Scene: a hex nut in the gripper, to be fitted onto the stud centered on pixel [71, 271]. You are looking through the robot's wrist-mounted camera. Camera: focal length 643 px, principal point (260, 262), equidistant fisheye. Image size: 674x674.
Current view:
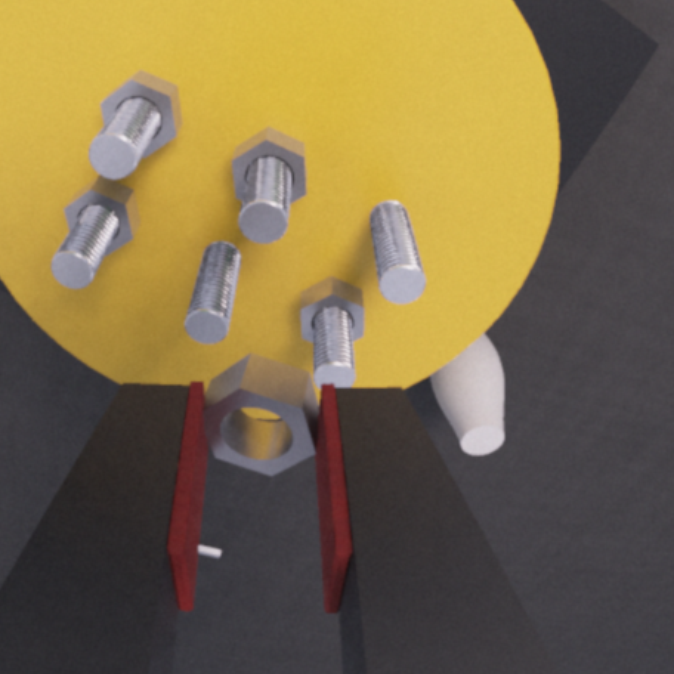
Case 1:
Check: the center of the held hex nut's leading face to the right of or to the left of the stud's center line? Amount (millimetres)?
32.7 mm right

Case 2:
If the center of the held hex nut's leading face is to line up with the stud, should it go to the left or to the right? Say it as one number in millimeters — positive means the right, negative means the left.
-32.7

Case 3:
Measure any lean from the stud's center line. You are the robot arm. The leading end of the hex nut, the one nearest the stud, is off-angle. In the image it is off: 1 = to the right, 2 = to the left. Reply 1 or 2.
1

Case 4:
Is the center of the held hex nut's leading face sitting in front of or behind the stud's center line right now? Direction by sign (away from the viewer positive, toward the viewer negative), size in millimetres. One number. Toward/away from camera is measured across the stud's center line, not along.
-13.8

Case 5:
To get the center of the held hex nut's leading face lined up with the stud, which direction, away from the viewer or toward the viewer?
Away

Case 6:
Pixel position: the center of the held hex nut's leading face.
(266, 396)

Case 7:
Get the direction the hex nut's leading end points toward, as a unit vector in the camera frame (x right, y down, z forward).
[0.19, -0.50, 0.84]

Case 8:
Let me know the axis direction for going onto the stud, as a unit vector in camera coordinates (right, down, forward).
[0.07, -0.54, 0.84]

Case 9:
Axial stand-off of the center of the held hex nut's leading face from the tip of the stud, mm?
29.0 mm

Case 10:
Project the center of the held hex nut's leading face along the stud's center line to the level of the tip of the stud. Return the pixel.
(278, 270)

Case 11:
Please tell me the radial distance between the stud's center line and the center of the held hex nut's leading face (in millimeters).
35.5
